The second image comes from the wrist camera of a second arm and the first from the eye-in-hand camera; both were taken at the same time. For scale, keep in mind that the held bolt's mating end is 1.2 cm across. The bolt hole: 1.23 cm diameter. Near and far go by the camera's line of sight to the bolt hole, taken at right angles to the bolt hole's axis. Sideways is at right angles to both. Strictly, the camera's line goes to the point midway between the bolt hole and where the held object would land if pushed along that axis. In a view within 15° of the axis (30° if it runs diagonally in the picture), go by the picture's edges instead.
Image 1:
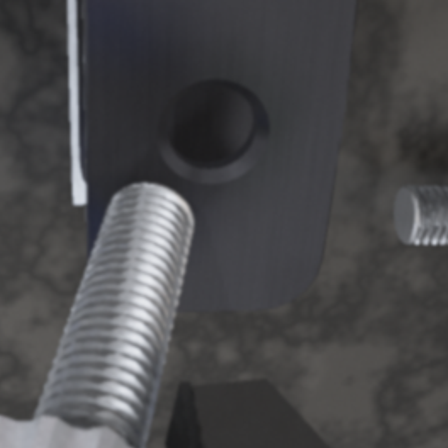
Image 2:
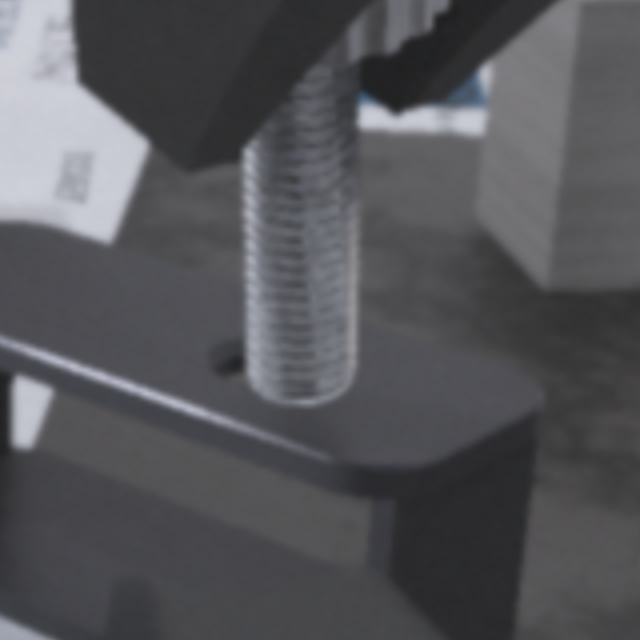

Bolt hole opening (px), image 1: [213, 132]
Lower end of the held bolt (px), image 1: [150, 217]
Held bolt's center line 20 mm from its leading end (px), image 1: [122, 316]
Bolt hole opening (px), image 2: [269, 361]
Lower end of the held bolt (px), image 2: [300, 376]
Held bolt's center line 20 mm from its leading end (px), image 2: [301, 229]
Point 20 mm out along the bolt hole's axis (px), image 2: [280, 198]
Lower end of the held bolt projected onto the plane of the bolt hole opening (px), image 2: [298, 408]
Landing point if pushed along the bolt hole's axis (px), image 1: [147, 204]

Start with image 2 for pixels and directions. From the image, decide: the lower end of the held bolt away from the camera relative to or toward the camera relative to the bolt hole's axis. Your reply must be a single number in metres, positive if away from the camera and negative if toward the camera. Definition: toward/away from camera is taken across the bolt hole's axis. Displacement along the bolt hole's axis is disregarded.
-0.0132

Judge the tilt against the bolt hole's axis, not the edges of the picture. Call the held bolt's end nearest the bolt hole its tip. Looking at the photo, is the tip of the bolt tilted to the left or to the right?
To the right.

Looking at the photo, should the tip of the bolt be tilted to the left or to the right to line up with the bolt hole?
To the left.

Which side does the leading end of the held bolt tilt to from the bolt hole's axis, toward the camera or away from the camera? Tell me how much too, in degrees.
16.2° away
